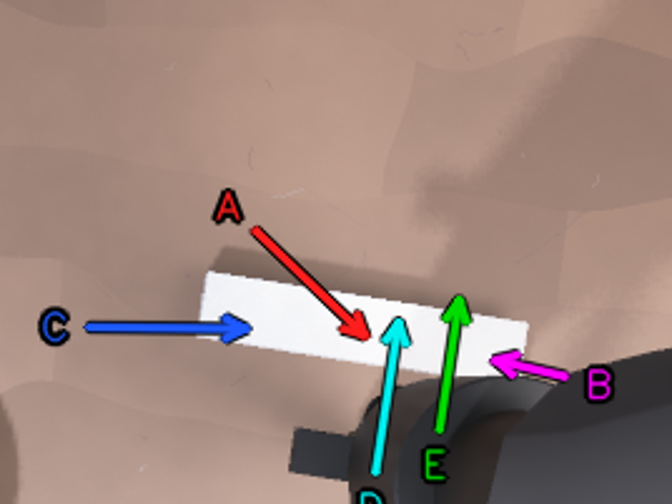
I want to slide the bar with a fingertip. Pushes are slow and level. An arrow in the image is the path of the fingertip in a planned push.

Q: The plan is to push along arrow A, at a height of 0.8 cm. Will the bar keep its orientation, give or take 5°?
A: No
